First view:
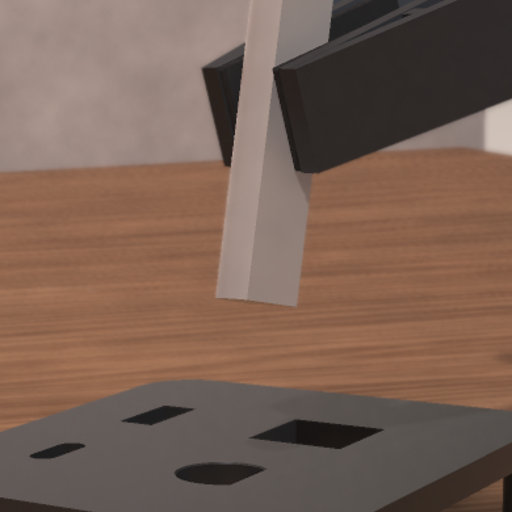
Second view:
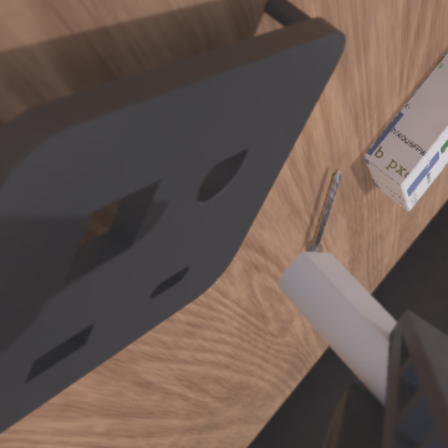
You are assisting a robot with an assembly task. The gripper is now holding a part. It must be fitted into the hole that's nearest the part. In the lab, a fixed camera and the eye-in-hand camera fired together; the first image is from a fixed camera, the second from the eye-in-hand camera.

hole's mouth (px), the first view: (222, 473)
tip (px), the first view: (256, 302)
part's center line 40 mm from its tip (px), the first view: (286, 47)
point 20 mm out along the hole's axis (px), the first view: (221, 347)
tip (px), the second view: (305, 266)
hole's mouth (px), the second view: (223, 174)
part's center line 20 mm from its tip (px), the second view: (377, 344)
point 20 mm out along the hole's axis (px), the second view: (301, 236)
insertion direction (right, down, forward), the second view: [-0.79, -0.60, 0.15]
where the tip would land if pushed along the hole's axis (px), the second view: (199, 182)
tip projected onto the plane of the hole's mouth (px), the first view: (256, 463)
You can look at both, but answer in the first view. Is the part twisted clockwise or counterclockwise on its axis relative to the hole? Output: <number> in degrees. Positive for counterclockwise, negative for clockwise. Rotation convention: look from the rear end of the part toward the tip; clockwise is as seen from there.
-20
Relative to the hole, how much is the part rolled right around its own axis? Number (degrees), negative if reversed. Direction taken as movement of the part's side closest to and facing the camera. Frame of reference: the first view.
-20
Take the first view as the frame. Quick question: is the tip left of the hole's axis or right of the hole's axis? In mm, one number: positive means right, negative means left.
5
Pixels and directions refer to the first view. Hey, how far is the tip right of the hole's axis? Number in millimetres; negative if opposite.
5
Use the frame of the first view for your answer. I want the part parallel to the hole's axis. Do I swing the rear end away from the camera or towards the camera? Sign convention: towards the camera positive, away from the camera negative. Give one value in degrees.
12
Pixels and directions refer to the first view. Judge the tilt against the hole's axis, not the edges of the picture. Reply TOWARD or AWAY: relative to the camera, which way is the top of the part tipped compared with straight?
AWAY
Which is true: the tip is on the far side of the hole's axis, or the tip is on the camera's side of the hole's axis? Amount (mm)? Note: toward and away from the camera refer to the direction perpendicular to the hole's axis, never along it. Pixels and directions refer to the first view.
far side, 7 mm
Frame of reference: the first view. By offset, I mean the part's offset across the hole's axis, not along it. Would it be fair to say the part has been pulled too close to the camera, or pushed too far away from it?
pushed
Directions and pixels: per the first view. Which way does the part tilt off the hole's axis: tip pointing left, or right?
left
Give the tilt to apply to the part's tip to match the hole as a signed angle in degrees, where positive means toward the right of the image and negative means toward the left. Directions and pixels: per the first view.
+7°
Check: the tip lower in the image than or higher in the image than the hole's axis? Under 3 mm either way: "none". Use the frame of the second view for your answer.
lower
